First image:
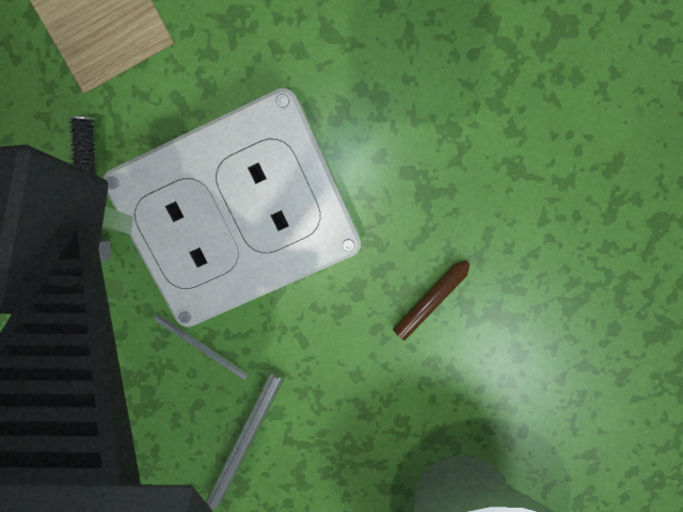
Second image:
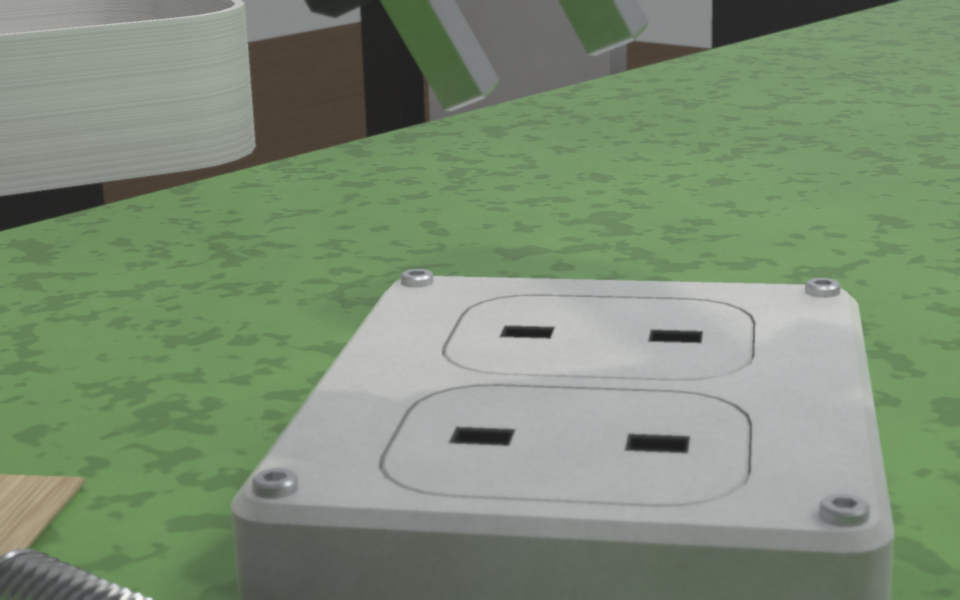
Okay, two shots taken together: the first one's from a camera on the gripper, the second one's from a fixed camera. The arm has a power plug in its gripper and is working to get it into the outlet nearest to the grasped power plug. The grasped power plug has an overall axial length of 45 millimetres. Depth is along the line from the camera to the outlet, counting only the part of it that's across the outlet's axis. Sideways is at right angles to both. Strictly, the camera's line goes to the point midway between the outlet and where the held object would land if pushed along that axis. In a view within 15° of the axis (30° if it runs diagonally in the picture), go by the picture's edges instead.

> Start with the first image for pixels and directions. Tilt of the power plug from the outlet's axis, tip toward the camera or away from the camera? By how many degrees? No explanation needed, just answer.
Toward, 7°

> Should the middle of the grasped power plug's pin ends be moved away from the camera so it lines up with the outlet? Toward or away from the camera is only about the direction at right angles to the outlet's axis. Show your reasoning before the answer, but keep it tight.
The first image: tip at (123, 258), outlet at (186, 234)
The second image: tip at (544, 71), outlet at (569, 439)
Let g be the gap along the axis, d the offset away from the first image's camera, and s the offset downward in the first image
s ≈ -1.6 mm
In the first image it looks 21.4 mm out along the axis: 0.36 g + 0.93 d + 0.01 s = 21.4
In the second image it looks 41.4 mm out along the axis: 0.92 g - 0.39 d - 0.05 s = 41.4
Solving: g = 47.0 mm, d = 4.8 mm
Answer: No

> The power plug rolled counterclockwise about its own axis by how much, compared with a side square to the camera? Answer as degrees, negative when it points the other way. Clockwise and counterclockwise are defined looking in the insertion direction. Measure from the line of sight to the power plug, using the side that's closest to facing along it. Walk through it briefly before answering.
Across its tip, its midline runs from (117, 300) to (129, 217)
Square to the camera, that would run from (111, 299) to (136, 217)
So it's rolled about 11° counterclockwise
Answer: 11

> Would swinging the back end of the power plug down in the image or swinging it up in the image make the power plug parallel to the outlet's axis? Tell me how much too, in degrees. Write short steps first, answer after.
Tip at (123, 258)
30 mm back along its center line: (43, 238)
If it were straight, that would be at (71, 280)
The difference has a component of 51.5 px up in the image
At about 3.79 px/mm, that's 51.5 / 3.79 = 13.6 mm
Its back end leans asin(13.6 / 30) = 27° that way, so its tip points down in the image
Answer: Down, 27°

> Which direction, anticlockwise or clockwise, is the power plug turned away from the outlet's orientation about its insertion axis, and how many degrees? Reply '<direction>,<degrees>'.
clockwise,24

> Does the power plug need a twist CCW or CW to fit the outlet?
It needs a 24° twist CCW.
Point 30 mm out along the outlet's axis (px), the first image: (159, 247)
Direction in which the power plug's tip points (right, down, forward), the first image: [0.29, 0.19, 0.94]
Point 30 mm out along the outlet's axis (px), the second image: (565, 207)
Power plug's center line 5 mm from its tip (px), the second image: (522, 33)
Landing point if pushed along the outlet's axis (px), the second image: (550, 454)
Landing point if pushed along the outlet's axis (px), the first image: (175, 235)

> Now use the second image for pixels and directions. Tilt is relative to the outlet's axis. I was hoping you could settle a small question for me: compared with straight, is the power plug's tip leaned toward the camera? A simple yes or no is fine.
No

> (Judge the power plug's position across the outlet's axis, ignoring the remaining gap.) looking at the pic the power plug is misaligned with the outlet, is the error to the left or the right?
to the left
